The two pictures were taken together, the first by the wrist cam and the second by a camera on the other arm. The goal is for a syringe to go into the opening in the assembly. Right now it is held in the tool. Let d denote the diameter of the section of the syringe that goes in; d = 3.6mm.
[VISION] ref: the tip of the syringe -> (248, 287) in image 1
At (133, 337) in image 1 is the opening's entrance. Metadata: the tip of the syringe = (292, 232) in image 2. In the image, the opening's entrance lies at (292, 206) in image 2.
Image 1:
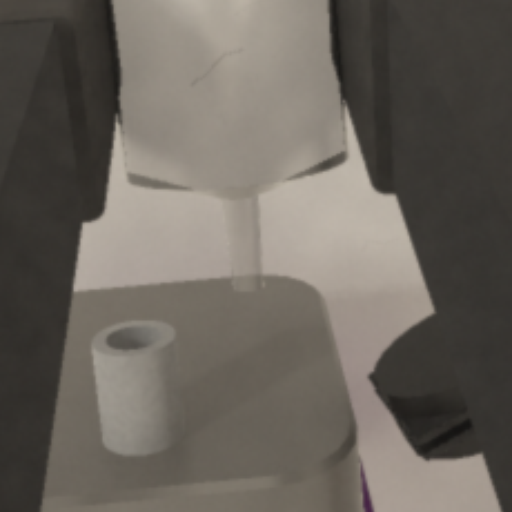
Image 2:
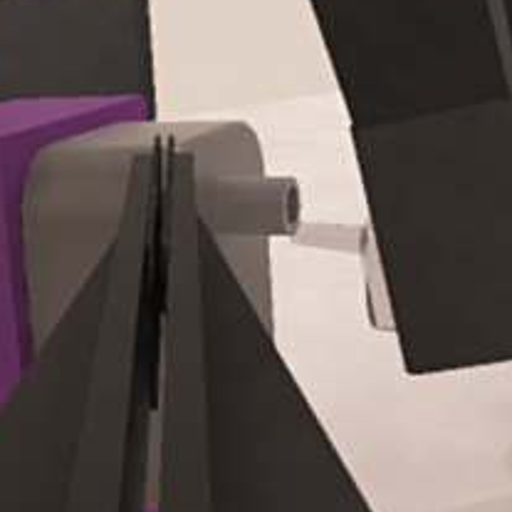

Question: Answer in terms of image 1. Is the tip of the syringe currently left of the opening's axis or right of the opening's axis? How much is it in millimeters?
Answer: 11.4 mm right

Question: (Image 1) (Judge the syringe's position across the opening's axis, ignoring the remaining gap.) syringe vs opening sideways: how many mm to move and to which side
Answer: 11.4 mm, left

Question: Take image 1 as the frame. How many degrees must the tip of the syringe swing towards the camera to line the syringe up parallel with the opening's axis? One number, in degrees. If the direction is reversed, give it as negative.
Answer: -6

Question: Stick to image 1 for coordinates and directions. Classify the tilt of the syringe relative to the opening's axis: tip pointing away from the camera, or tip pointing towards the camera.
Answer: towards

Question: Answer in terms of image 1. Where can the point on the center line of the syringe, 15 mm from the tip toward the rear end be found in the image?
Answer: (233, 134)

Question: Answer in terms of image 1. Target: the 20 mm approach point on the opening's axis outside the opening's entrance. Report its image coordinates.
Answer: (111, 136)

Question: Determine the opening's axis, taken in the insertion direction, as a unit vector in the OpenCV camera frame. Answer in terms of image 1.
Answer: [0.08, 0.98, 0.18]

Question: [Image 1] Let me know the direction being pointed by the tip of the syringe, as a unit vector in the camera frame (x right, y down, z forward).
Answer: [0.09, 0.99, 0.09]

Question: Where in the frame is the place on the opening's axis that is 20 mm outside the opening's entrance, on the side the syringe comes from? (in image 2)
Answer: (438, 206)

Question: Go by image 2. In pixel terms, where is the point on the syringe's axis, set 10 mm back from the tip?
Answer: (370, 240)

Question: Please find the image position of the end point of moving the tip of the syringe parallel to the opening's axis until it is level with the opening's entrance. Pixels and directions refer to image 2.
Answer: (265, 232)

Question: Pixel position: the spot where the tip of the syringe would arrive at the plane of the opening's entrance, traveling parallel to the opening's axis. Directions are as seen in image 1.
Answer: (251, 322)

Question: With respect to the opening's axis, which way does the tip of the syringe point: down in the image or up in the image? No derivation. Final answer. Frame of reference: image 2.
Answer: up

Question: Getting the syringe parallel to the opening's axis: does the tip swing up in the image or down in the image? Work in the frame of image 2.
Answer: down
